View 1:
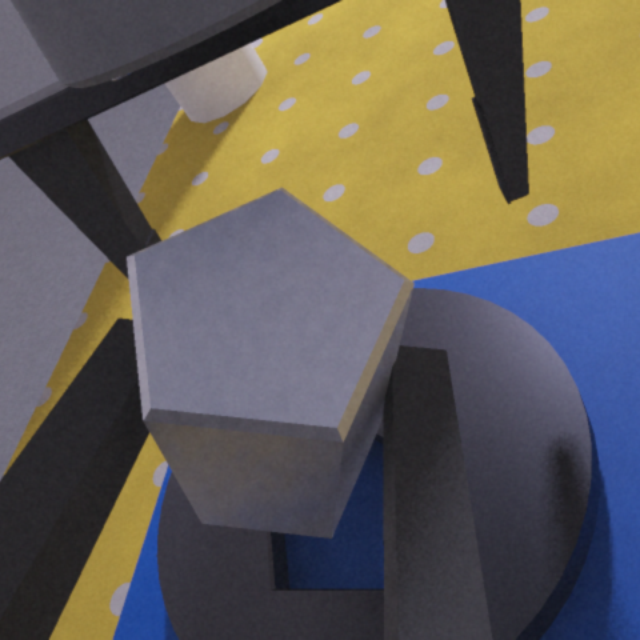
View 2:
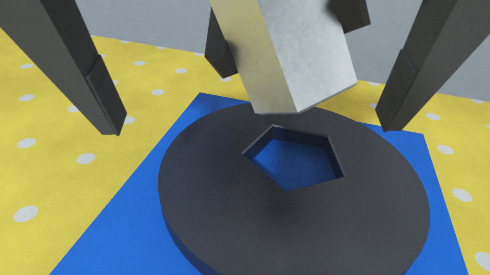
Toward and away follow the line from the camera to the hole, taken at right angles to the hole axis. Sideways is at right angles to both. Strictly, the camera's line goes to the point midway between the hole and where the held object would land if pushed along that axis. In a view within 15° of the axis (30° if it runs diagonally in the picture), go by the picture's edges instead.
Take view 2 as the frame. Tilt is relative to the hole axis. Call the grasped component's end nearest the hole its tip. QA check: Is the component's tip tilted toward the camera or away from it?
The tip is tilted 12° toward the camera.
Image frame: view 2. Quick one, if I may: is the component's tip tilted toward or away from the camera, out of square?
Toward
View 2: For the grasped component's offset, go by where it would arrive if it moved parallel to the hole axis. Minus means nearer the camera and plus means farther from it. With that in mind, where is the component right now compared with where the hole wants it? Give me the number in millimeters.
+1.2 mm
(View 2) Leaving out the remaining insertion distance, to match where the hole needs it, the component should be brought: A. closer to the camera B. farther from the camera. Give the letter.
A
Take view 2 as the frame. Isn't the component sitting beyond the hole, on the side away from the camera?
Yes
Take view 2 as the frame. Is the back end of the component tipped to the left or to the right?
left
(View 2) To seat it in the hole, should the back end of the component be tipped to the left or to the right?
right
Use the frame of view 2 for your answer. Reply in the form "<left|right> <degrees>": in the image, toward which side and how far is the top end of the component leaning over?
left 29
